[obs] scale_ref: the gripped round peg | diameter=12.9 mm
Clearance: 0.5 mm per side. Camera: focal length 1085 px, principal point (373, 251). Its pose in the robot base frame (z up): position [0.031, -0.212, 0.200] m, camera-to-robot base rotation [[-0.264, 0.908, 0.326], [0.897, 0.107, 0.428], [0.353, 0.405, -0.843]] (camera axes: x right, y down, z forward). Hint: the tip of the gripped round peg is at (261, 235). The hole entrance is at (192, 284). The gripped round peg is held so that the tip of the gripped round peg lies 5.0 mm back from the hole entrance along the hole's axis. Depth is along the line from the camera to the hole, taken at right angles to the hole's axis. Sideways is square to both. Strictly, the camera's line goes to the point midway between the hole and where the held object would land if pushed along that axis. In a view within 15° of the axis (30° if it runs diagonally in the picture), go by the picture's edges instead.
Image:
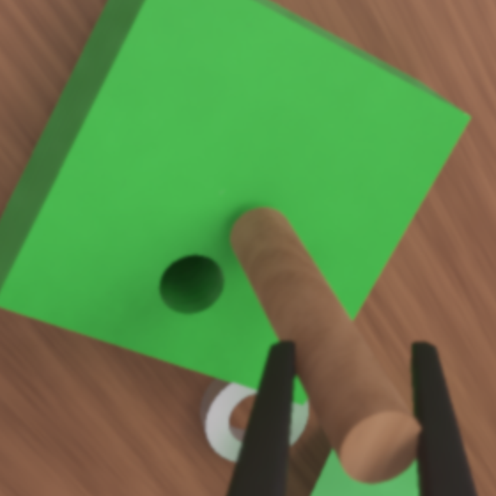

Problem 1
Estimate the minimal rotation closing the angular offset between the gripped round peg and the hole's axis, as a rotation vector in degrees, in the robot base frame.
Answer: [-1, -2, 0]

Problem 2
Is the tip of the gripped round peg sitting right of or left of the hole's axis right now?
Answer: Right

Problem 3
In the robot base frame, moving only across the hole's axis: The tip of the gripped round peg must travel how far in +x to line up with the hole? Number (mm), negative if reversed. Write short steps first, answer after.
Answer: Move right ≈ -17.5 mm, along [-0.64, 0.77, 0.00]
Move away from the camera ≈ 4.7 mm, along [0.77, 0.64, 0.00]
x: -17.5 × -0.64 + 4.7 × 0.77 = 14.8 mm
Answer: 14.8

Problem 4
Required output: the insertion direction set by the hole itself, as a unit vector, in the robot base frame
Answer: [0.00, 0.00, -1.00]

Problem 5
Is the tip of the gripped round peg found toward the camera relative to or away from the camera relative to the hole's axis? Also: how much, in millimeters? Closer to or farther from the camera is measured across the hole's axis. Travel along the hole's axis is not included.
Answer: 4.7 mm toward

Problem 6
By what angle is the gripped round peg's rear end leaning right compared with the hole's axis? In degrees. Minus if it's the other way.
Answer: -2

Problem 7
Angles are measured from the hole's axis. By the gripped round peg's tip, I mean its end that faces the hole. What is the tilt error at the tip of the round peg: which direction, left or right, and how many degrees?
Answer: Right, 2°
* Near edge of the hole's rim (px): (176, 259)
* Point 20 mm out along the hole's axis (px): (213, 328)
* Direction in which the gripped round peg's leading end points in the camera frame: [-0.32, -0.43, 0.84]
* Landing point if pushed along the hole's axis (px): (254, 226)
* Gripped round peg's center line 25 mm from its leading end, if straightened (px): (296, 288)
